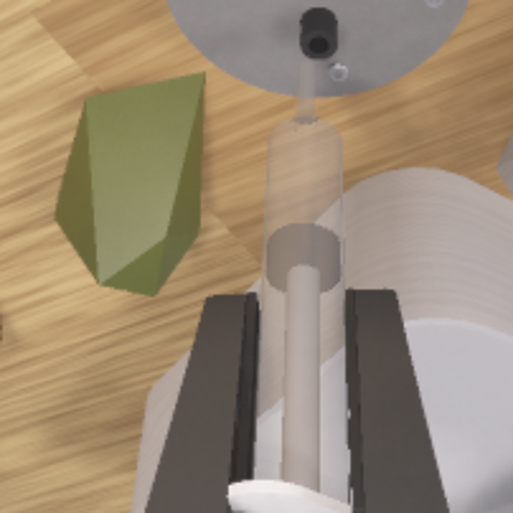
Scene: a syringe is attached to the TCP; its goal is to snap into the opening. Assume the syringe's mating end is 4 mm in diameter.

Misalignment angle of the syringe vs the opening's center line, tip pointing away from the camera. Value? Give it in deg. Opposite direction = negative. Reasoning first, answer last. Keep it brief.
If it were straight, the syringe would be seen about 39° from end-on
It's seen about 42° from end-on
Its tail end leans 42 - 39 = 3° away from the camera, so its tip points towards the camera
So: -3
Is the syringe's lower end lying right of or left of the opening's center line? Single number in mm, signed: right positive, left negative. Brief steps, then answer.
Tip at [306, 66], opening at [318, 45]
Gap along the axis ≈ 7.3 mm
Pushed straight in, it lands at [306, 43]
Its miss has a component of 12.3 px left
Scale that way ≈ 4.86 px/mm
Offset = 12.3 / 4.86 = 2.5 mm
So: -2.5
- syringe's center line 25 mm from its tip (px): [305, 159]
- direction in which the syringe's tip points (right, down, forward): [0.00, -0.75, 0.66]
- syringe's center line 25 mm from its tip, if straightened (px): [305, 153]
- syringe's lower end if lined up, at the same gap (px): [319, 67]
